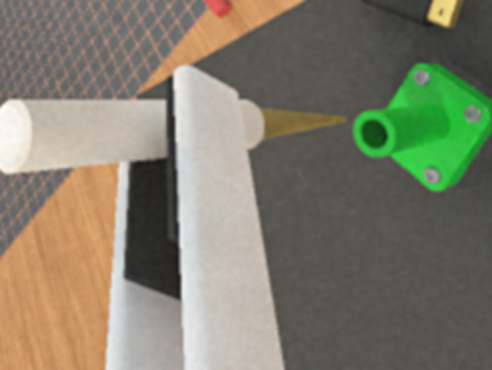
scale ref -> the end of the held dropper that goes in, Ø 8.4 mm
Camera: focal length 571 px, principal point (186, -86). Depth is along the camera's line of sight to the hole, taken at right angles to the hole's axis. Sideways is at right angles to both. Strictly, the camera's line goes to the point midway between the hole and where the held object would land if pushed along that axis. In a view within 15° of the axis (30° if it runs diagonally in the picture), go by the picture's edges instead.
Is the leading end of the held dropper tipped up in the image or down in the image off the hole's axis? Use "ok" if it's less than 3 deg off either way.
ok
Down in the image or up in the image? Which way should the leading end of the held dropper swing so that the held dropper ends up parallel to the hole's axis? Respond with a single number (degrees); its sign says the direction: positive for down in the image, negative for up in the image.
-2
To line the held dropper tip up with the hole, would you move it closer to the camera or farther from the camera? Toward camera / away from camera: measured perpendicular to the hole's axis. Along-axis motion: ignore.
closer
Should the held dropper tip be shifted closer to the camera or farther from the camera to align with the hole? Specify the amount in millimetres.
closer, 3.4 mm
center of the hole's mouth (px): (373, 133)
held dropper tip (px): (343, 119)
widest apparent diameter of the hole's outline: 31 px
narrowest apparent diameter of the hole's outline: 26 px
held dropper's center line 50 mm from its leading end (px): (254, 123)
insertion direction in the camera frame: [0.65, 0.20, 0.73]
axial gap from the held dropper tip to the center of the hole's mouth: 12.3 mm
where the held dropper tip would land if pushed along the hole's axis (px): (359, 117)
